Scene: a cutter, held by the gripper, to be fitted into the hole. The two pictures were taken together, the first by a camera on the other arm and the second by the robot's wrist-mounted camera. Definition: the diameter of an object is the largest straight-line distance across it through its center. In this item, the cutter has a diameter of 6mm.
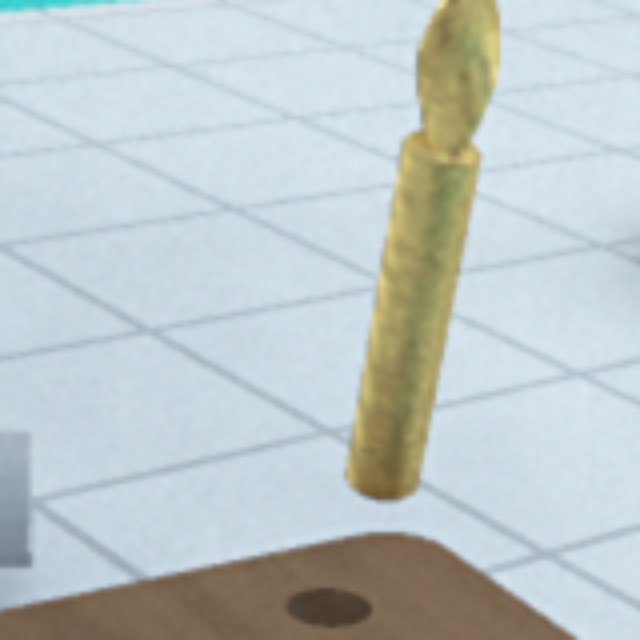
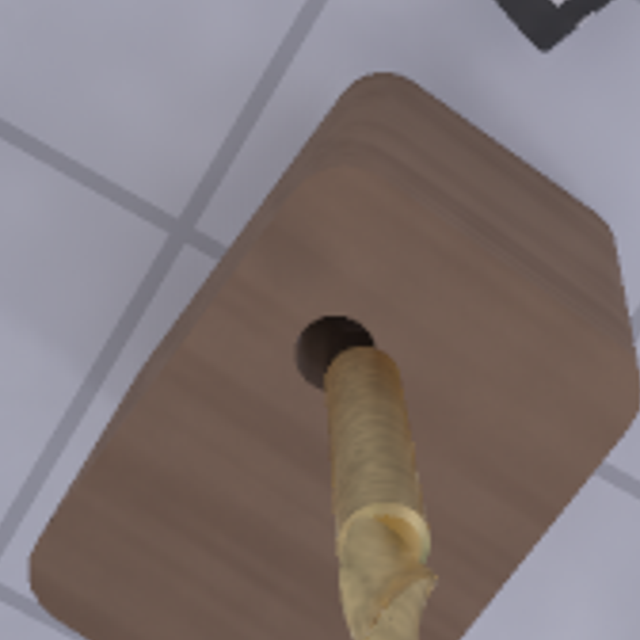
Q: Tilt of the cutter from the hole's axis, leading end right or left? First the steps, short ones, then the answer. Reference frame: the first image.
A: Leading end at (380, 487)
30 mm back along its center line: (445, 126)
If it were straight, that would be at (398, 111)
The difference has a component of 47.9 px right
At about 13.71 px/mm, that's 47.9 / 13.71 = 3.5 mm
Its rear end leans asin(3.5 / 30) = 7° that way, so its leading end points left
So: left

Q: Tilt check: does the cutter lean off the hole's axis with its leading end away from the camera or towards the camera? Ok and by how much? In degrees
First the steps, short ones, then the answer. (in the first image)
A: If it were straight, the cutter would be seen about 67° from end-on
It's seen about 63° from end-on
Its rear end leans 67 - 63 = 4° towards the camera, so its leading end points away from the camera
So: away, 4°

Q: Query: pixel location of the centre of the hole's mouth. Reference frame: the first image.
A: (328, 607)

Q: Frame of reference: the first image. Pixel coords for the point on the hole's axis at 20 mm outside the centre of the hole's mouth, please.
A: (337, 376)

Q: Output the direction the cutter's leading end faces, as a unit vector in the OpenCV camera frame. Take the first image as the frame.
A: [-0.20, 0.83, 0.52]

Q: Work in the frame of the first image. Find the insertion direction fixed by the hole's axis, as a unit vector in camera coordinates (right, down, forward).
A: [-0.08, 0.88, 0.47]

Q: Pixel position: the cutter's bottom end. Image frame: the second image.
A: (362, 379)

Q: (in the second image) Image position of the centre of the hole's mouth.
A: (335, 354)

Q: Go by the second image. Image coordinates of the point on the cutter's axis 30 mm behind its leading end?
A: (385, 557)

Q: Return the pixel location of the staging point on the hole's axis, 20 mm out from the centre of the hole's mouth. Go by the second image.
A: (308, 446)

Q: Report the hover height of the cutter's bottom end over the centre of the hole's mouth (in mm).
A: 10.6 mm

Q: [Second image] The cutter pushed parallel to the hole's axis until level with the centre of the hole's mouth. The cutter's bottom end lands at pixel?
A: (373, 334)

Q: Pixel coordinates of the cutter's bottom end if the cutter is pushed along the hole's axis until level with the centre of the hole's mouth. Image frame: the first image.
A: (374, 607)

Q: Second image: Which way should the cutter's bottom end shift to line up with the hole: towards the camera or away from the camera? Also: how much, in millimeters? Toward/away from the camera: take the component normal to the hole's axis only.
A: away, 2.6 mm

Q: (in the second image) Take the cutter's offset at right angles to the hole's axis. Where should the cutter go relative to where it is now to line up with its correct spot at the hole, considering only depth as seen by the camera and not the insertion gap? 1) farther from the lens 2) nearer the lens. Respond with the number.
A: 1

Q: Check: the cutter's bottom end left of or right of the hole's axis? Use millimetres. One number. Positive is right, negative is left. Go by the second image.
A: 2.7
